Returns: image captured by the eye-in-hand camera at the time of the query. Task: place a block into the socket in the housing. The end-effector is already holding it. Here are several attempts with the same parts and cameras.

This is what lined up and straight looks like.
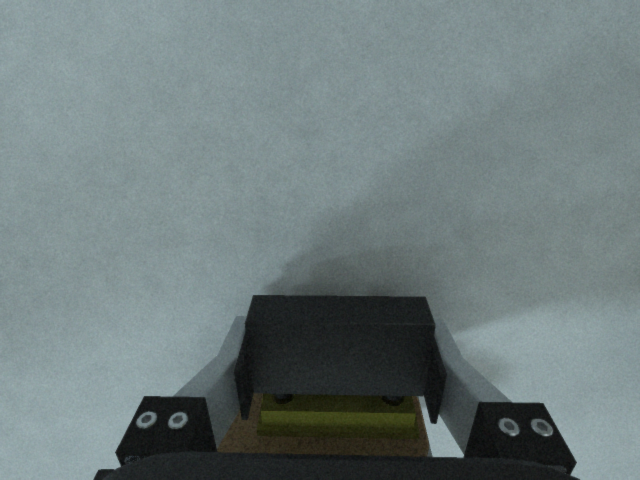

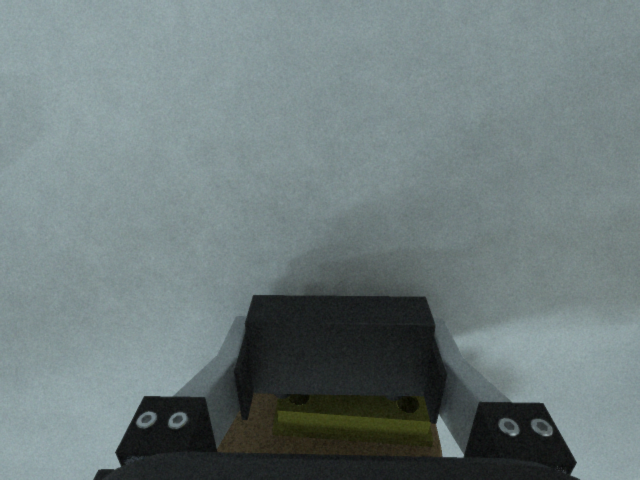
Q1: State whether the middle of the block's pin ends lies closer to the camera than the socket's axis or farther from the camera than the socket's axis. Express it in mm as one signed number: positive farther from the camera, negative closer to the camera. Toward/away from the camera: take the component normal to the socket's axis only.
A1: -1.2
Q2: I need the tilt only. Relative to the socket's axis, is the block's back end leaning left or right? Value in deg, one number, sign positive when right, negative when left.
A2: -2.4
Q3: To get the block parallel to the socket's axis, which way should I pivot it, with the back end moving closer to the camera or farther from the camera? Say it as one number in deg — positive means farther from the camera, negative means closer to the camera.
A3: -0.3

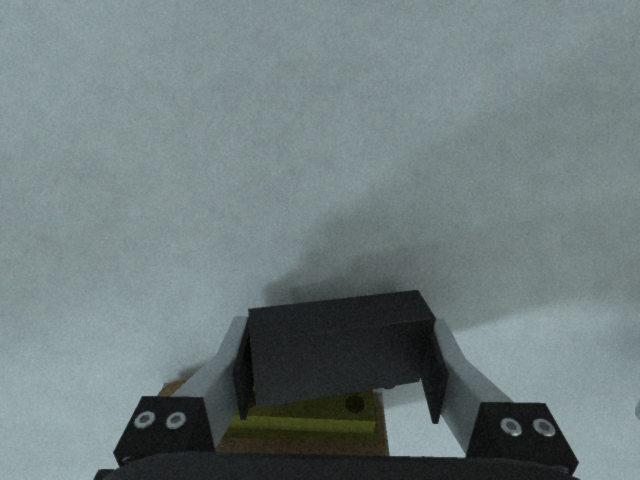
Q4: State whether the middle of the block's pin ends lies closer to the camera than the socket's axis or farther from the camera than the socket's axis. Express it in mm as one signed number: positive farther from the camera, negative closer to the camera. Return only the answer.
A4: -0.1
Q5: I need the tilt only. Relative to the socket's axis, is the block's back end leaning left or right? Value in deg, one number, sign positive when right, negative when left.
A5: 0.0
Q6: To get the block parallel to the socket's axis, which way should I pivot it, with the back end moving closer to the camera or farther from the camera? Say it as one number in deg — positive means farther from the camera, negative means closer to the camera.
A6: -0.1

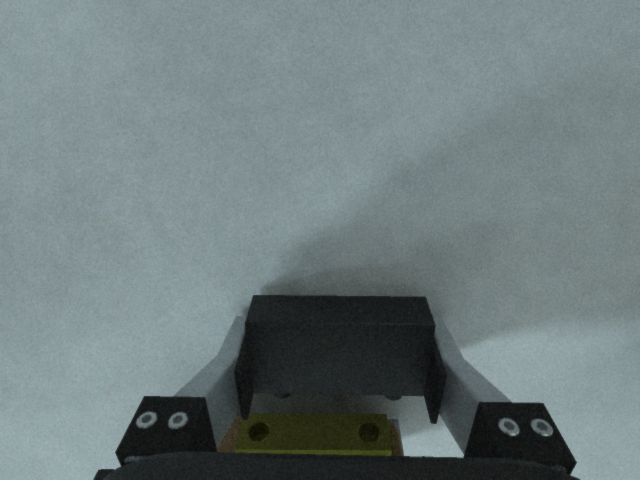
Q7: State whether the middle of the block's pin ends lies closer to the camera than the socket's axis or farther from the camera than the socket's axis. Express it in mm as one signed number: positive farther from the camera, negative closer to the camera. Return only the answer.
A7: 7.6
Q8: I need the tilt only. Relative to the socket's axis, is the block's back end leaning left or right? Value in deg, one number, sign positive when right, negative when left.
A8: 1.5
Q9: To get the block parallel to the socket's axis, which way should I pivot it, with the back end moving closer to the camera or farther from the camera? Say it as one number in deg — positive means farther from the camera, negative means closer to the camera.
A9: 0.0

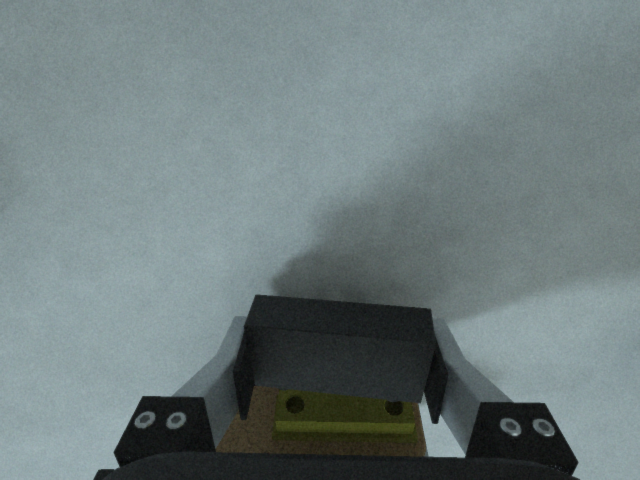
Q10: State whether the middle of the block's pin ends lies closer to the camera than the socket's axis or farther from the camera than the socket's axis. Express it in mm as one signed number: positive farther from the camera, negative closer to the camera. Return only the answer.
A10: -3.7
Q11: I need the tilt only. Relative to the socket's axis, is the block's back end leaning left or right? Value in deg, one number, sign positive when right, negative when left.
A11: 0.0
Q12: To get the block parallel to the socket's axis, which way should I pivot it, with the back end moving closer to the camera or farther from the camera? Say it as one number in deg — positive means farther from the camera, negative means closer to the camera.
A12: 0.0

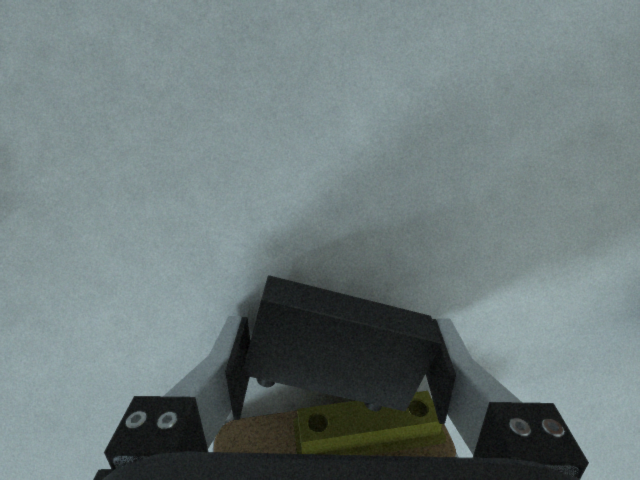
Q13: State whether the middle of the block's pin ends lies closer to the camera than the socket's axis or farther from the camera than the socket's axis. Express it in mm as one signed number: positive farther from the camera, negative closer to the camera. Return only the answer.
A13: -4.9
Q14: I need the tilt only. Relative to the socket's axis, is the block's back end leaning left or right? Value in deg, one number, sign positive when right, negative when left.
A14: 16.0
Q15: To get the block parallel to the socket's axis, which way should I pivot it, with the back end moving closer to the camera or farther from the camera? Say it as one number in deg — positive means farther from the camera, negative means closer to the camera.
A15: -4.2

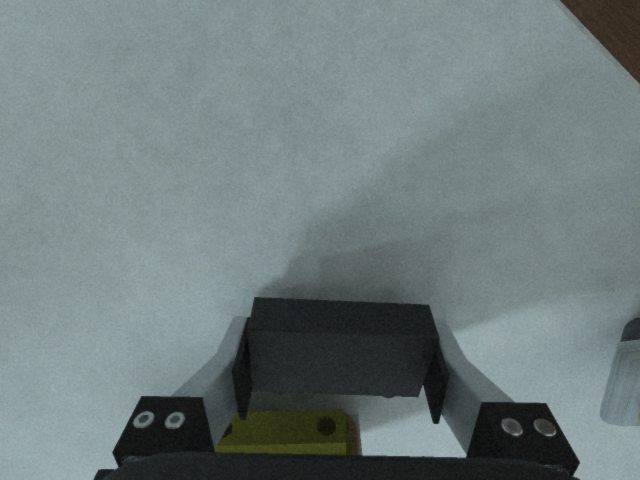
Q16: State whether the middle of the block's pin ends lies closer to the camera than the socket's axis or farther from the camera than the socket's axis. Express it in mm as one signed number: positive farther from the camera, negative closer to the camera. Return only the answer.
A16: 1.0
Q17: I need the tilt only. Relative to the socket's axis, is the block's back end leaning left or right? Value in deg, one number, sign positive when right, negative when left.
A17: 4.5
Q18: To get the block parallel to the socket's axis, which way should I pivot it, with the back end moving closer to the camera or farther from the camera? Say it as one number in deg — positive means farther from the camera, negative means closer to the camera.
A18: 7.6

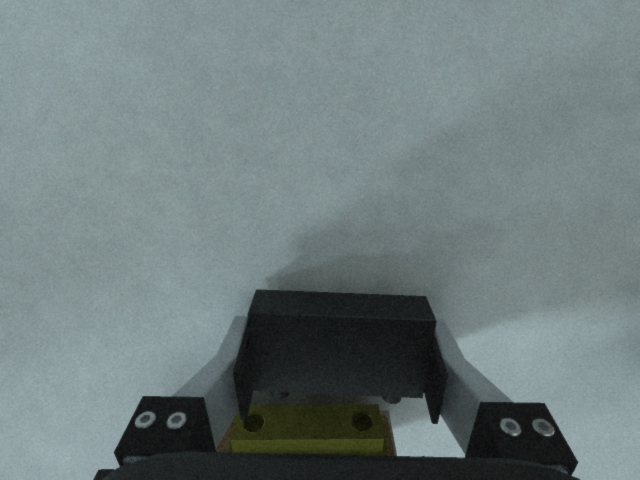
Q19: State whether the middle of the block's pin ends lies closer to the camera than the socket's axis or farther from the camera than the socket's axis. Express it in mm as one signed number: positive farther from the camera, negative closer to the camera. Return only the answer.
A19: 2.3
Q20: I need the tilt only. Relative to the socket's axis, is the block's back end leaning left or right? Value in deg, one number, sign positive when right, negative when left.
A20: 2.3
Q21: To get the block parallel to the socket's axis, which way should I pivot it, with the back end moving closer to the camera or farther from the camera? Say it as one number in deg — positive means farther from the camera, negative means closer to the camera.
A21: -5.1
